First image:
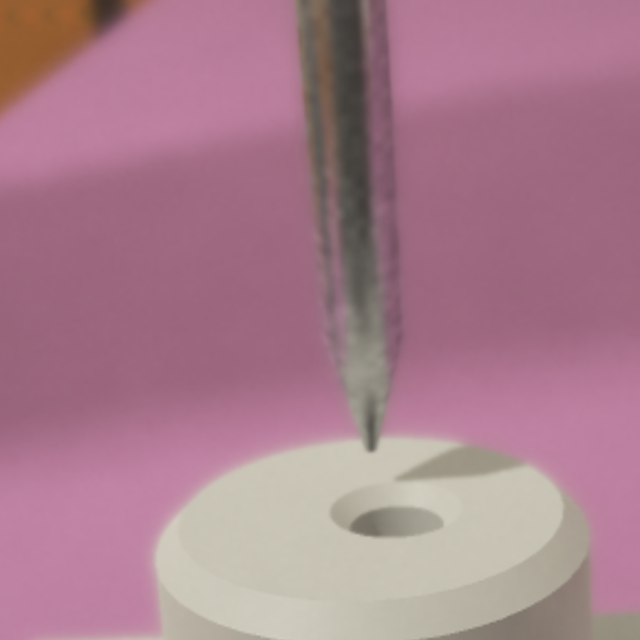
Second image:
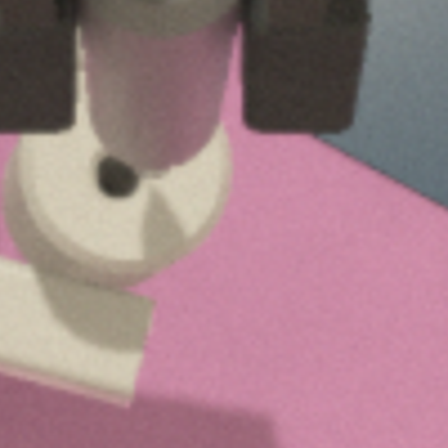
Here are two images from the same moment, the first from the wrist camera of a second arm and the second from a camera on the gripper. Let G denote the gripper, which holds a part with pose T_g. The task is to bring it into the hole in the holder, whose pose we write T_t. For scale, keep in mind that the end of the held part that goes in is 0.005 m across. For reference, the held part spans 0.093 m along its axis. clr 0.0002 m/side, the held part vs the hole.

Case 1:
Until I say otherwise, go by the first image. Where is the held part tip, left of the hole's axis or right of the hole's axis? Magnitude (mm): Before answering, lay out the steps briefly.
Tip at (371, 449), hole at (395, 508)
Gap along the axis ≈ 2.4 mm
Pushed straight in, it lands at (373, 487)
Its miss has a component of 20.7 px left
Scale that way ≈ 16.82 px/mm
Offset = 20.7 / 16.82 = 1.2 mm
=> Left, 1.2 mm

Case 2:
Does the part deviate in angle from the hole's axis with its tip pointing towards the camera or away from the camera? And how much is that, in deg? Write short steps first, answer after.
If it were straight, the part would be seen about 69° from end-on
It's seen about 61° from end-on
Its back end leans 69 - 61 = 8° towards the camera, so its tip points away from the camera
=> Away, 8 deg

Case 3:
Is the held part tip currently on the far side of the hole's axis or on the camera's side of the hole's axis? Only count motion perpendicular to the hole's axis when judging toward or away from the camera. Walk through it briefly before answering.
Tip at (371, 449), hole at (395, 508)
Gap along the axis ≈ 2.4 mm
Pushed straight in, it lands at (373, 487)
Its miss has a component of 22.1 px away from the camera
Scale that way ≈ 6.88 px/mm
Offset = 22.1 / 6.88 = 3.2 mm
=> Far side
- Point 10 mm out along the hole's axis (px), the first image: (385, 341)
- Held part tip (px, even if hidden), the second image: (151, 169)
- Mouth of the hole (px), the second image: (119, 175)
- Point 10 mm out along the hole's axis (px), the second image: (131, 162)
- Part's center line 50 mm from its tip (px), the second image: (156, 73)
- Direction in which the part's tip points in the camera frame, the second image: [0.00, 0.23, 0.97]
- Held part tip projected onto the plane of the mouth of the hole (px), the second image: (148, 172)
